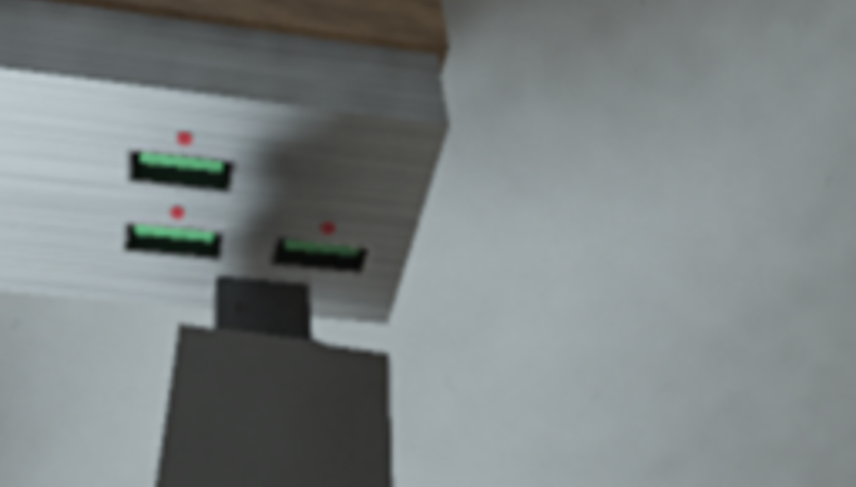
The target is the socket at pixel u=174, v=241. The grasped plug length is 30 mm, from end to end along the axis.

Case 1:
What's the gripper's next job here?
Shift the grasped plug 11 mm to the left and 2 mm toward the viewer. Then guide it straight in.
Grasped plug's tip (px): (261, 290)
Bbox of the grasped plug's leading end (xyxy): [212, 273, 310, 306]
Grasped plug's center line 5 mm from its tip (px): (262, 318)
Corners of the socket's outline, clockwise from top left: (126, 223), (223, 233), (220, 259), (124, 250)
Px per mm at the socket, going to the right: 7.9
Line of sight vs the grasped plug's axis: 45°
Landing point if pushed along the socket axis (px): (260, 256)
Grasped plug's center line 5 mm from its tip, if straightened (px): (262, 318)
